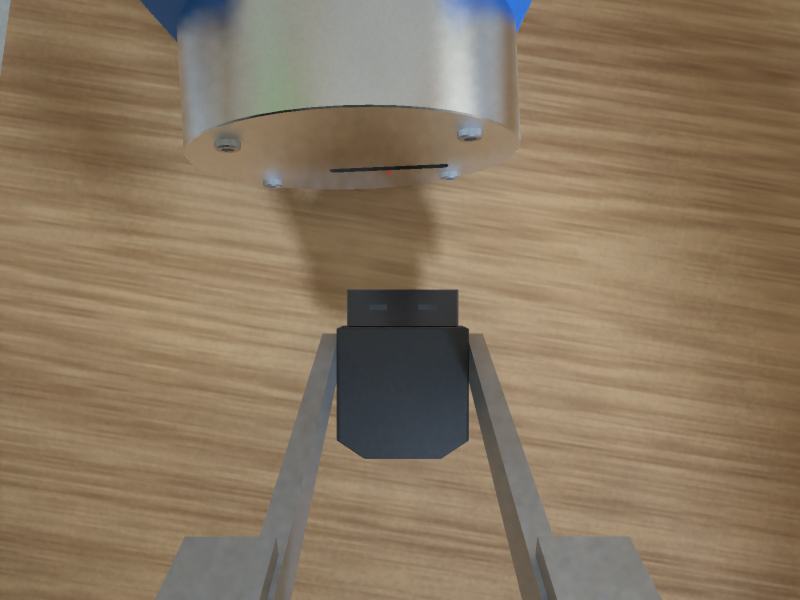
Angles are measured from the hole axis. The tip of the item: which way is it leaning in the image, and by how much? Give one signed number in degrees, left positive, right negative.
-2.6°

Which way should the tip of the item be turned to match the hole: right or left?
Left

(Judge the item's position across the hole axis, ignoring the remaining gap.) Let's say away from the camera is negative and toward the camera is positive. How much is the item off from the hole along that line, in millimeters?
-6.4 mm

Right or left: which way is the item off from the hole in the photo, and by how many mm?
Right, 2.5 mm
